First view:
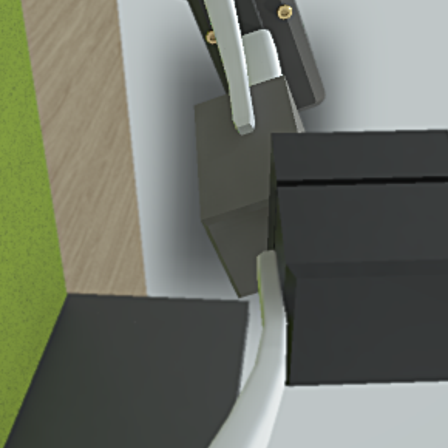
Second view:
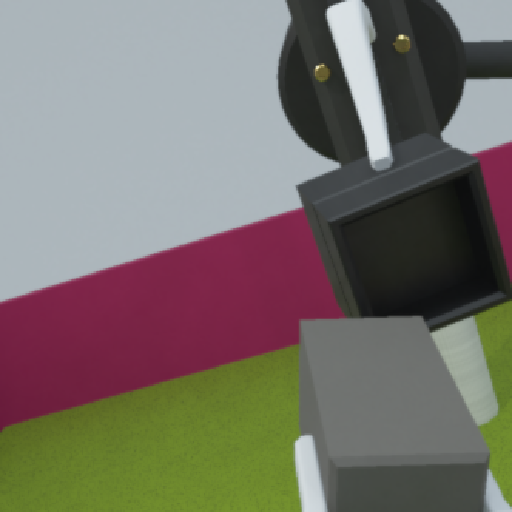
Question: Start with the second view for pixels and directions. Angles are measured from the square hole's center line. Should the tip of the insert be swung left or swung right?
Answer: It should be swung left.
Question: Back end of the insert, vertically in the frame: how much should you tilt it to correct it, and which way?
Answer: 4°, up
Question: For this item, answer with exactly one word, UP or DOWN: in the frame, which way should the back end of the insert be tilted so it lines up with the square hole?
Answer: UP
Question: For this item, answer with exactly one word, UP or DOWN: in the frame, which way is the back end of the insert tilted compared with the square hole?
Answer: DOWN
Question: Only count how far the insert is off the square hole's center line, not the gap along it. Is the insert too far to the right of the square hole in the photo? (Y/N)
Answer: N
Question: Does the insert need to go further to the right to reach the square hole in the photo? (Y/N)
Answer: Y
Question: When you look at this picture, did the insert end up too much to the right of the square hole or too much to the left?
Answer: left
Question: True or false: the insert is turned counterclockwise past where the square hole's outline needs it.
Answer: False
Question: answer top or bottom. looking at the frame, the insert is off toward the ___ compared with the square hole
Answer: bottom
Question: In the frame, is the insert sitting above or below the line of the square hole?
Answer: Below
